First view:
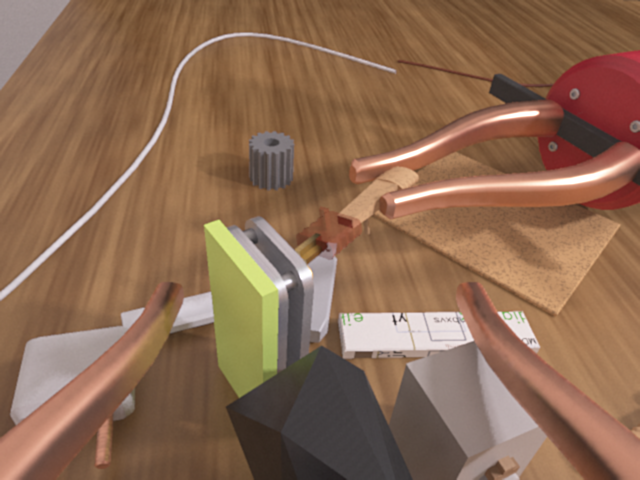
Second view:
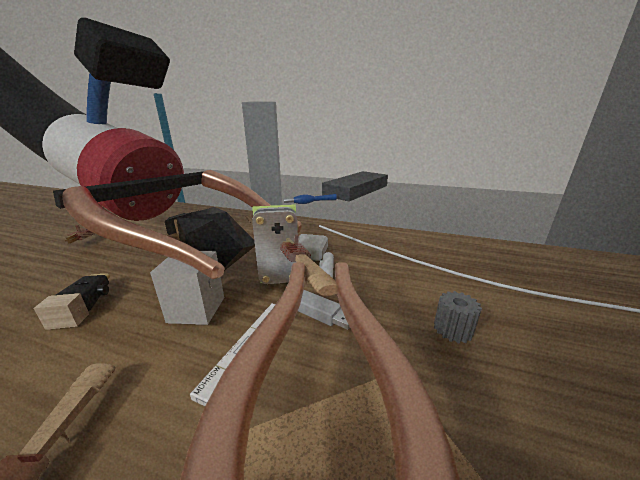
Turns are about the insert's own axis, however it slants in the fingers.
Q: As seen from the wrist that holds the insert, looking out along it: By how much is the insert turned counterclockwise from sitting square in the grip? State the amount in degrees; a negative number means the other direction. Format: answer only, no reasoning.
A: -11.8

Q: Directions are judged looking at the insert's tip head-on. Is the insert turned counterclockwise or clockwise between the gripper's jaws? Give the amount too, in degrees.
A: Counterclockwise, 11.8°

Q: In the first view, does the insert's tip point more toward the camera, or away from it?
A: Toward
